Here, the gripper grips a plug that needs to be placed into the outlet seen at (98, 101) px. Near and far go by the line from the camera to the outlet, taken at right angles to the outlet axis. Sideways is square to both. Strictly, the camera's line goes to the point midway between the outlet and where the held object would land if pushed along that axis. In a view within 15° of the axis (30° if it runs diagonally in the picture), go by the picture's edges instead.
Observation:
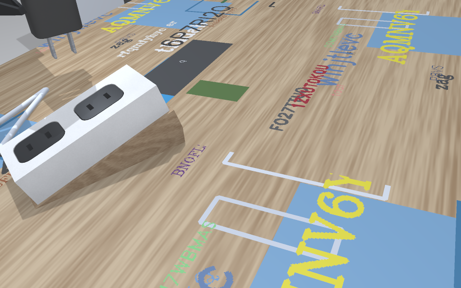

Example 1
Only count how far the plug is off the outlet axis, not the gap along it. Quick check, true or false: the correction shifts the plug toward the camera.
True
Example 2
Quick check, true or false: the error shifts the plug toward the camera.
False
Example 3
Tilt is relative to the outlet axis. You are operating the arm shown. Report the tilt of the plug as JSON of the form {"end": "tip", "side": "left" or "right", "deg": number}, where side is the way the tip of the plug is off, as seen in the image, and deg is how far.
{"end": "tip", "side": "left", "deg": 16.4}
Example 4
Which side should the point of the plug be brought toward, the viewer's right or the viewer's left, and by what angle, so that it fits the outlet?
The viewer's right, 16.4°
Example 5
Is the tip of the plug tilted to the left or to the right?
The tip is tilted to the left.
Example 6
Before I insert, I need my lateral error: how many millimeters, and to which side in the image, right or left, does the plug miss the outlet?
1.5 mm, left
